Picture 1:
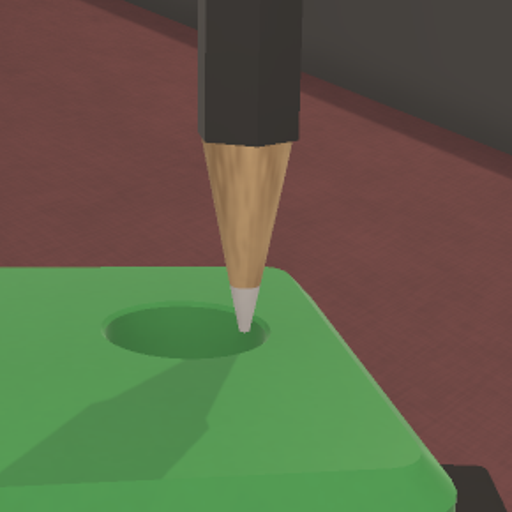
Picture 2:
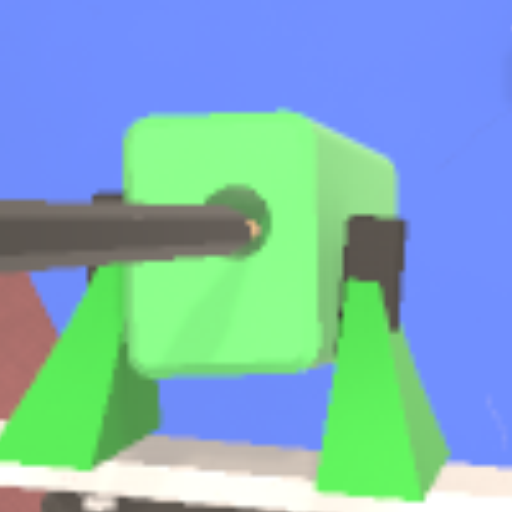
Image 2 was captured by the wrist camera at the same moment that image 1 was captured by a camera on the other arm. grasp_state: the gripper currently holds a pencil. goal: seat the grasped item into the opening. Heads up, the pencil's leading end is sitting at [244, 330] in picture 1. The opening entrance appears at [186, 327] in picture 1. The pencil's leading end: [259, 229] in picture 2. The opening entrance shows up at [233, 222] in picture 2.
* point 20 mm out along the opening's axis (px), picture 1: [196, 62]
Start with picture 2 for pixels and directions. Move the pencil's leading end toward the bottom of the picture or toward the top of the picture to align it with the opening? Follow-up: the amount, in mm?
1 mm up
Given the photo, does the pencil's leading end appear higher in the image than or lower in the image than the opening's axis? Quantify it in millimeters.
1 mm lower
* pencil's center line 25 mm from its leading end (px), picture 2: [205, 231]
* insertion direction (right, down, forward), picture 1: [-0.05, 0.98, 0.19]
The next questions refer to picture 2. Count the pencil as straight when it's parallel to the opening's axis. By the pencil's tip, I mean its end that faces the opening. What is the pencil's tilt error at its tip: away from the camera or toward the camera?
The tip is off by 2° toward the camera.
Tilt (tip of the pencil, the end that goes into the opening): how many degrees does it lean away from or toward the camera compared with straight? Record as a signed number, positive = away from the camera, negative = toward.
-2°
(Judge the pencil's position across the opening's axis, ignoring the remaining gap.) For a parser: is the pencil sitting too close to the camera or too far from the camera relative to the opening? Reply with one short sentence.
It is too close to the camera.
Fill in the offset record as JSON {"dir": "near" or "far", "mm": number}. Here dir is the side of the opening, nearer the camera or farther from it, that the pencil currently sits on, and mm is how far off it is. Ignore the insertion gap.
{"dir": "near", "mm": 4}
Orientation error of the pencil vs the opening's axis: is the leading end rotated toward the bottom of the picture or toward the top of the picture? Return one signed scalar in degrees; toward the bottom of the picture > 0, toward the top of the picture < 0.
-3
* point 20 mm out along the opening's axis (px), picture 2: [194, 217]
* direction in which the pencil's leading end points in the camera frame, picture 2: [0.06, 0.01, 1.00]
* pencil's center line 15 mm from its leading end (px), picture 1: [247, 134]
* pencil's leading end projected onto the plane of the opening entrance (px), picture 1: [244, 332]
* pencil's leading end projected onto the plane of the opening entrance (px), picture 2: [259, 229]
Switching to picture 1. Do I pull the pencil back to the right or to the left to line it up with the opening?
left
